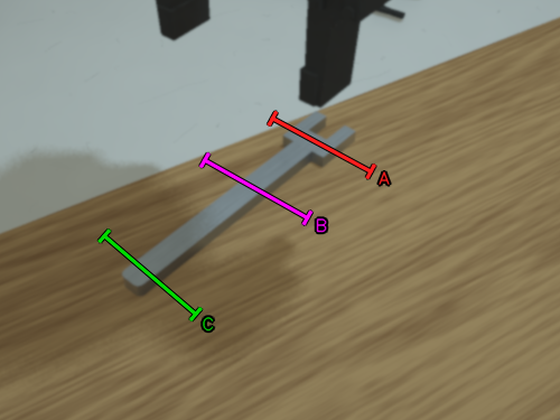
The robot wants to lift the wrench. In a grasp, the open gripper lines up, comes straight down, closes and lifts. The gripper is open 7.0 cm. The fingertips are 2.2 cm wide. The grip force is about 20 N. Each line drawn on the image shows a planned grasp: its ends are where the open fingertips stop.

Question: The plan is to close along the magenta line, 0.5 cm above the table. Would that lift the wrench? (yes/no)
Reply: yes
